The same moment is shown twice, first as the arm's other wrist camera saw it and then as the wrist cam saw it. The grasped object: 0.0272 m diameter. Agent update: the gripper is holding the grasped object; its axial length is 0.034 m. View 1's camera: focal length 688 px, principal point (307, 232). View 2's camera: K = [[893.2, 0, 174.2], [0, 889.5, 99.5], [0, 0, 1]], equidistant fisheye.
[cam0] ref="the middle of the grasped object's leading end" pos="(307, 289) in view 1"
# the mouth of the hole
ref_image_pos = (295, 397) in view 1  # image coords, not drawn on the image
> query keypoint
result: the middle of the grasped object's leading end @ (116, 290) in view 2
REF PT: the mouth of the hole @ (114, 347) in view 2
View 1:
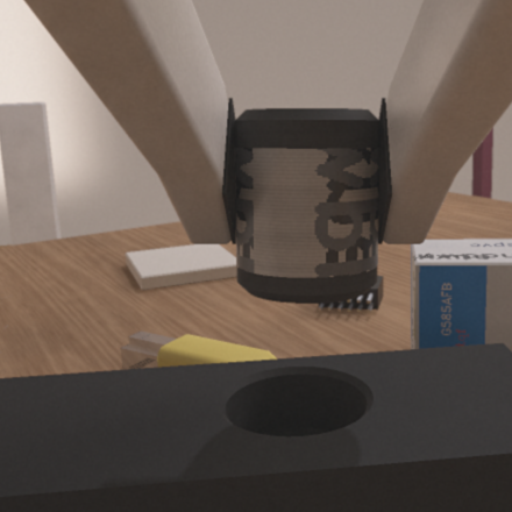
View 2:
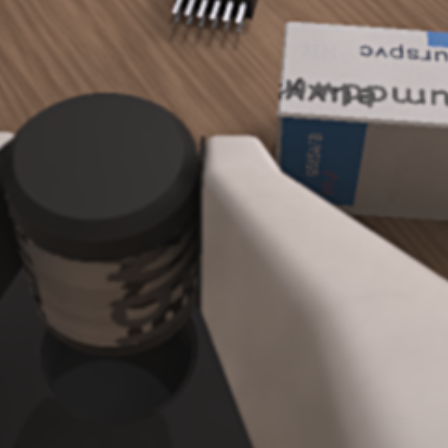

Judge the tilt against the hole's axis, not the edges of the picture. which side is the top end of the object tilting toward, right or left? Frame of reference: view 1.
right

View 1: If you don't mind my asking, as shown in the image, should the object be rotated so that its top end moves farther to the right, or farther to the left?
Its top end should move 2° farther to the left.

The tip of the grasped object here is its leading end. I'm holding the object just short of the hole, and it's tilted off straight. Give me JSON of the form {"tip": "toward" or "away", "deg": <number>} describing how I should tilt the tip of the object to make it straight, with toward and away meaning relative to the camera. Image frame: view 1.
{"tip": "away", "deg": 4}

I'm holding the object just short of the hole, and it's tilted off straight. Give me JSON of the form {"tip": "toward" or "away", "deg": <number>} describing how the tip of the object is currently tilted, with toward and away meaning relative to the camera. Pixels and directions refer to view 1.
{"tip": "toward", "deg": 4}
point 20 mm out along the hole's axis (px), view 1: (292, 303)
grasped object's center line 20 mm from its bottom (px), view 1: (307, 186)
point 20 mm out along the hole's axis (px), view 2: (100, 297)
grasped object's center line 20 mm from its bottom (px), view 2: (106, 216)
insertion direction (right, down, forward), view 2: [0.06, 0.66, 0.75]
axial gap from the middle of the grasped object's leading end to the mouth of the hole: 22.9 mm
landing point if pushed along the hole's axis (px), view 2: (130, 349)
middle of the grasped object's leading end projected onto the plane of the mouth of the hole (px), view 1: (310, 397)

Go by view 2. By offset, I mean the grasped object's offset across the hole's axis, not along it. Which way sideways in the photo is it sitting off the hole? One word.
right

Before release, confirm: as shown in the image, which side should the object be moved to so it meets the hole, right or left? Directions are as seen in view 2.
Left
